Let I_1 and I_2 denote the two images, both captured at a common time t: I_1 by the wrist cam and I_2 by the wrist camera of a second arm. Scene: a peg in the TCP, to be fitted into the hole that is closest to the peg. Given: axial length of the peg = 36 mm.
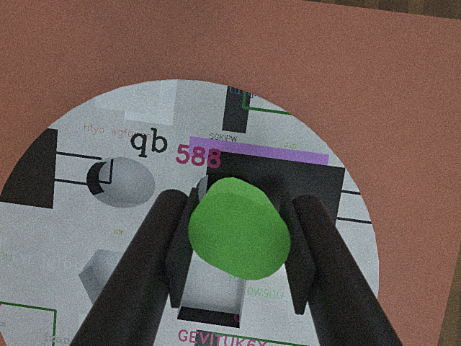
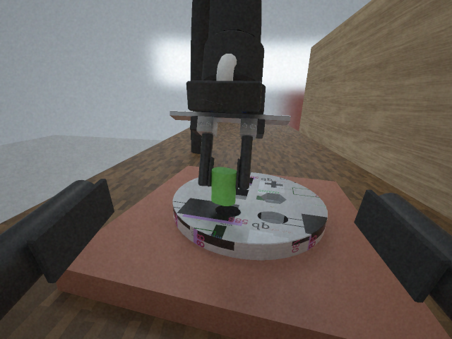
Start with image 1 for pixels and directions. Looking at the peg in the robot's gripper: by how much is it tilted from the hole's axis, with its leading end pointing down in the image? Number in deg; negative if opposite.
0
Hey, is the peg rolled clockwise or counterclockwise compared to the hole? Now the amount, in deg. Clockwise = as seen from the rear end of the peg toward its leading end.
19° clockwise
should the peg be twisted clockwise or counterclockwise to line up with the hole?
counterclockwise
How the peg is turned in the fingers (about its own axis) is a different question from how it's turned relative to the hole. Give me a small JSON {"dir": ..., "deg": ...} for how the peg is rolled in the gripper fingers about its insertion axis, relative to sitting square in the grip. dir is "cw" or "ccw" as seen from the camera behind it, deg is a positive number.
{"dir": "cw", "deg": 24}
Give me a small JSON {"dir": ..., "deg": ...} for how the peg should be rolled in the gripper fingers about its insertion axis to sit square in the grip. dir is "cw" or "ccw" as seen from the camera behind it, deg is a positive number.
{"dir": "ccw", "deg": 24}
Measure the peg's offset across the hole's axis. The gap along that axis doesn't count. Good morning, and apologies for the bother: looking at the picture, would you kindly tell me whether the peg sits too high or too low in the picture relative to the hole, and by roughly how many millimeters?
Too low, by 1.6 mm
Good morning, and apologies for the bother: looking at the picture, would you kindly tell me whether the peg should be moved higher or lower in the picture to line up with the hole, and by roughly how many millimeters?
Higher, by 1.6 mm
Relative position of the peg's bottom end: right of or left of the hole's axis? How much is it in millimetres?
6.1 mm right
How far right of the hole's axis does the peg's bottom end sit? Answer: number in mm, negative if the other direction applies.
6.1
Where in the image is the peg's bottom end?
(238, 205)
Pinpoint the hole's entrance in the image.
(224, 196)
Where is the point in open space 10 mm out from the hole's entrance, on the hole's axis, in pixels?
(223, 201)
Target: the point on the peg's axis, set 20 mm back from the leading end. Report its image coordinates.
(238, 219)
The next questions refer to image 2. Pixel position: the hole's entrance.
(228, 210)
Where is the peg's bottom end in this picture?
(223, 200)
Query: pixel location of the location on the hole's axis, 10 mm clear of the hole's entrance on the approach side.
(228, 202)
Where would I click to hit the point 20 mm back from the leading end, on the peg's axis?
(223, 184)
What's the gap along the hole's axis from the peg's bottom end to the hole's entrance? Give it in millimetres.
11.1 mm
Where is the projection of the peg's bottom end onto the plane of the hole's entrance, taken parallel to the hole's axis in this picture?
(222, 209)
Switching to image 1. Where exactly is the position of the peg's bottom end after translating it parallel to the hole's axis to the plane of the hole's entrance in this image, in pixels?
(237, 200)
